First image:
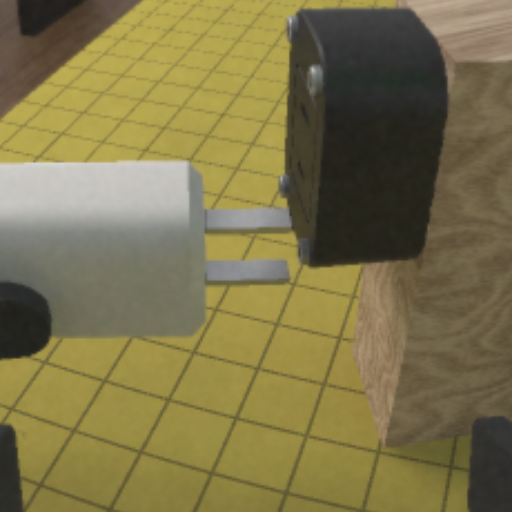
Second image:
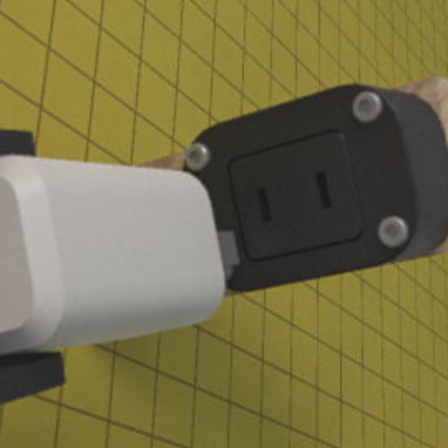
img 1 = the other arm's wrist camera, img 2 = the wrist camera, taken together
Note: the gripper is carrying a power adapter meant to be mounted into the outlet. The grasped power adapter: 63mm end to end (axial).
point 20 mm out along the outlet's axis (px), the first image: (198, 147)
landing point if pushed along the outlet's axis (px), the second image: (213, 254)

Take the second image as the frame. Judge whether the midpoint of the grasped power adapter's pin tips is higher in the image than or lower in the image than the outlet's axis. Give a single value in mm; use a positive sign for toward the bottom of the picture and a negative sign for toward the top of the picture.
9.0

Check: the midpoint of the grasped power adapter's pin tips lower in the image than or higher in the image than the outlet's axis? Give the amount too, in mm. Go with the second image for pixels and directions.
9.0 mm lower

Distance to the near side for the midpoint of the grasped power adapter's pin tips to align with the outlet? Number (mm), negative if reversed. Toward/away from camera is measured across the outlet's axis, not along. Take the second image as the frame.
18.7

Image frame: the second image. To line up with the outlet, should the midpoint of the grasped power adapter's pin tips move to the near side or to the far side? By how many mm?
18.7 mm to the near side
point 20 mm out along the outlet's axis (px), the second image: (238, 201)
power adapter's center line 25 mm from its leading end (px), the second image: (128, 257)
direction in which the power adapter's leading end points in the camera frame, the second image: [0.52, -0.03, 0.85]
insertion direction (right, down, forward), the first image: [0.99, -0.05, 0.15]
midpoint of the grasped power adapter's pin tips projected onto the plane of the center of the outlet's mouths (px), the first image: (303, 245)

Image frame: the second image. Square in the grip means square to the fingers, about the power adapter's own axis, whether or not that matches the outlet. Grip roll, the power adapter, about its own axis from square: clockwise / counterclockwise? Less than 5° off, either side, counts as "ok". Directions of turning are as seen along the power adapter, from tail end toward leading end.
counterclockwise

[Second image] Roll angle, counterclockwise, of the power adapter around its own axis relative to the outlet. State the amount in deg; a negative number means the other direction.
1
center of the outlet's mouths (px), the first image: (302, 142)
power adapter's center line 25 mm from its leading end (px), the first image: (163, 249)
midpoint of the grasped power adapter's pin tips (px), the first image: (290, 246)
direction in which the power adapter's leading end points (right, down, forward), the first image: [1.00, -0.01, 0.10]
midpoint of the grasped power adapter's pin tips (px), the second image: (206, 255)
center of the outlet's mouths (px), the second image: (293, 197)
